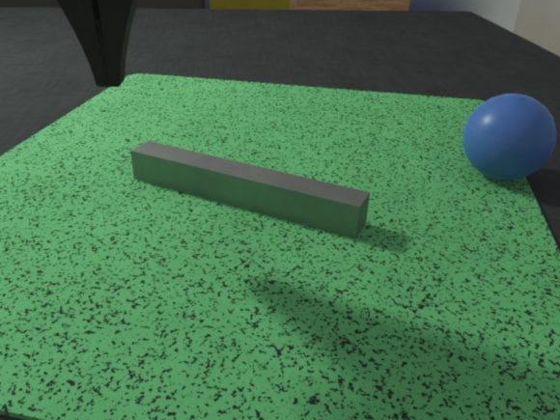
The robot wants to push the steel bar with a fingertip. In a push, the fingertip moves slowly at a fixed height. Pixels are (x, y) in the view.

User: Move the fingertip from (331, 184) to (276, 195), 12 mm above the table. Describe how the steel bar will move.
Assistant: It slides, and turns clockwise by about 15° (seen from above).
